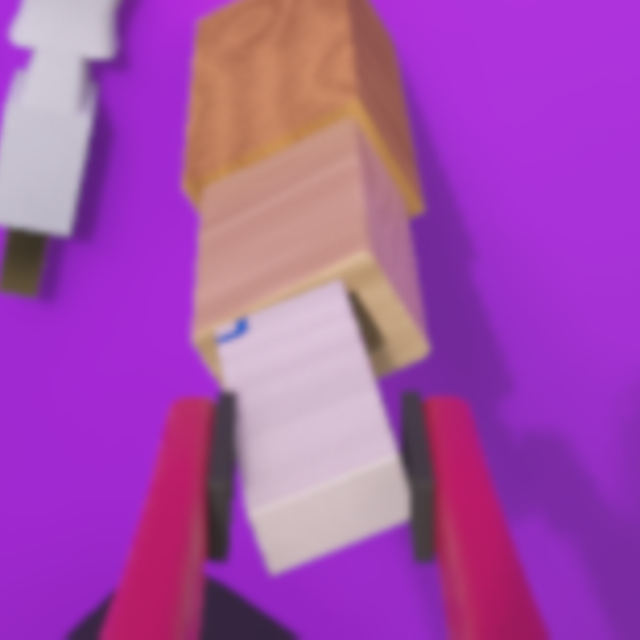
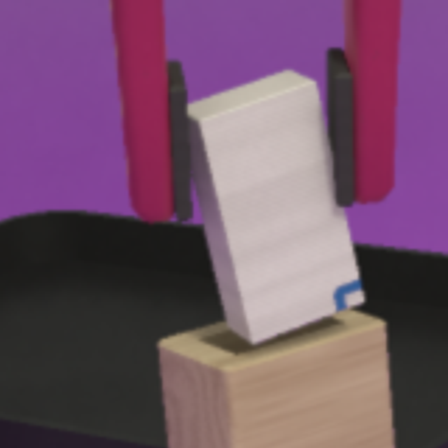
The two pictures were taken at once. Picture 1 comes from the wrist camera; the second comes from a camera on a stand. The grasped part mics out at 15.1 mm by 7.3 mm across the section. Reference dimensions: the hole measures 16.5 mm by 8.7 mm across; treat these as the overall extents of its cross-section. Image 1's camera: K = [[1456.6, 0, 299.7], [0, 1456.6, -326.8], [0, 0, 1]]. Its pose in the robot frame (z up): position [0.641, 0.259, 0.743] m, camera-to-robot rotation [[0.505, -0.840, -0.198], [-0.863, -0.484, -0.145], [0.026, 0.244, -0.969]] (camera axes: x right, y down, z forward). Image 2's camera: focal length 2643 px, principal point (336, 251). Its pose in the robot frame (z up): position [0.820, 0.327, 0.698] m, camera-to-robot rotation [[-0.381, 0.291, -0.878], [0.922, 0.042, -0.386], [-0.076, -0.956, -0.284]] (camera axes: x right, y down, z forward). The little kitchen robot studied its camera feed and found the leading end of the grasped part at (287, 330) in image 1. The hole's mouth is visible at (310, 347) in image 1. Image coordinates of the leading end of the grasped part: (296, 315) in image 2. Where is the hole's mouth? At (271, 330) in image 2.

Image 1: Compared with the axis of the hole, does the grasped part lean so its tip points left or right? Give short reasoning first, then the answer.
Tip at (287, 330)
20 mm back along its center line: (318, 452)
If it were straight, that would be at (291, 465)
The difference has a component of 28.0 px right
At about 9.93 px/mm, that's 28.0 / 9.93 = 2.8 mm
Its back end leans asin(2.8 / 20) = 8° that way, so its tip points left
So: Left
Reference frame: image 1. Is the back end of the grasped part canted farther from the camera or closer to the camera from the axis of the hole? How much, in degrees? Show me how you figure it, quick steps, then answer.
Tip at (287, 330)
20 mm back along its center line: (318, 452)
If it were straight, that would be at (291, 465)
The difference has a component of 9.5 px closer to the camera
At about 8.31 px/mm, that's 9.5 / 8.31 = 1.1 mm
Its back end leans asin(1.1 / 20) = 3° that way, so its tip points farther from the camera
So: 3° closer
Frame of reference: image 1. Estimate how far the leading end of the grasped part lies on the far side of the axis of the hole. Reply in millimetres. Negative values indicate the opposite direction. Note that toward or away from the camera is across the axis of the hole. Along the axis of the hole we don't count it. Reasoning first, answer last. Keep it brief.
Image 1: tip at (287, 330), hole at (310, 347)
Image 2: tip at (296, 315), hole at (271, 330)
Let g be the gap along the axis, d the offset away from image 1's camera, and s the offset to the right in image 1
s ≈ -2.6 mm
In image 1 it looks -1.9 mm out along the axis: 0.63 g + 0.78 d + 0.01 s = -1.9
In image 2 it looks 1.6 mm out along the axis: 0.95 g + 0.31 d - 0.04 s = 1.6
Solving: g = 3.2 mm, d = -5.0 mm
So: -5.0
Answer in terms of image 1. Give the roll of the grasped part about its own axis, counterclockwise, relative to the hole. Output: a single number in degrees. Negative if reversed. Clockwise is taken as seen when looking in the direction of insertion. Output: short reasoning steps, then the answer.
Across its tip, its midline runs from (225, 354) to (349, 305)
Matched to the hole, that would run from (230, 364) to (344, 295)
So it's rolled about 11° clockwise
So: -11
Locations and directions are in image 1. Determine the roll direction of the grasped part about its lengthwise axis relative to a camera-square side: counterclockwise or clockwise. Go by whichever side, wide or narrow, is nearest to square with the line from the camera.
Counterclockwise
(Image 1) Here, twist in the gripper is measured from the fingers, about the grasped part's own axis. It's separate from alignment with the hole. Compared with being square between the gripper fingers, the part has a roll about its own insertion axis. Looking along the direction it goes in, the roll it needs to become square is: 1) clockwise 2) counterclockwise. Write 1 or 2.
1
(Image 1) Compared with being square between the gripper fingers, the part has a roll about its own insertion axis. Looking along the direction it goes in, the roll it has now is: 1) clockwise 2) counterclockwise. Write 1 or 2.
2
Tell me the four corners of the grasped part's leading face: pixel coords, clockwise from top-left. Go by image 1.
(215, 327), (340, 279), (358, 332), (235, 381)
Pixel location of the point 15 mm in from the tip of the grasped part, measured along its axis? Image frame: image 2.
(270, 201)
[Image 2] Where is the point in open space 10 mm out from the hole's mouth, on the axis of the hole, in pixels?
(264, 252)
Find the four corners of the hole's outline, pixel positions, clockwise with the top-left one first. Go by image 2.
(196, 339), (305, 307), (346, 321), (236, 355)
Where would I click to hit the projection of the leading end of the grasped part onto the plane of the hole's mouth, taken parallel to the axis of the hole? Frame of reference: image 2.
(298, 340)
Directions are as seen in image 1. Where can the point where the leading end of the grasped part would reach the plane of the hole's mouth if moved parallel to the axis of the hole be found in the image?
(287, 311)
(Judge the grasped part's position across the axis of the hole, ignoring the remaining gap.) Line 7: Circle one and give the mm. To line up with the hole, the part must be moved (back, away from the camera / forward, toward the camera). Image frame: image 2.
Back, away from the camera, 4.6 mm
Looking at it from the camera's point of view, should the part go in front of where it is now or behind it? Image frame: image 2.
behind
